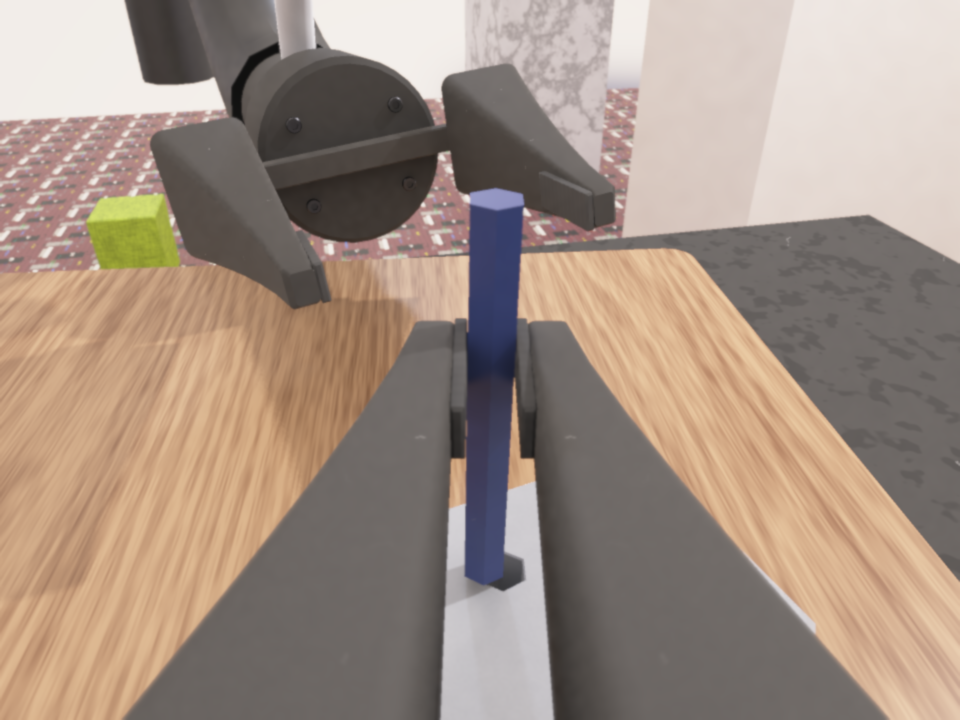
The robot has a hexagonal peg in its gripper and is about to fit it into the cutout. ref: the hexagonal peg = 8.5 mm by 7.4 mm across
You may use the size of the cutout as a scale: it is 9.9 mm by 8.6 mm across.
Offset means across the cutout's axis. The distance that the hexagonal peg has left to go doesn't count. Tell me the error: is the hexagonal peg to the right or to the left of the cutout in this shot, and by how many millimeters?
To the left, 3.5 millimeters
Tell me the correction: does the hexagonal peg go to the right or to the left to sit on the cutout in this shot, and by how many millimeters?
To the right, 3.5 millimeters
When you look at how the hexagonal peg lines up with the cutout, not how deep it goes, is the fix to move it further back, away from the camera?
Yes
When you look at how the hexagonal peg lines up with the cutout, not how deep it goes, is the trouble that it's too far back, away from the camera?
No
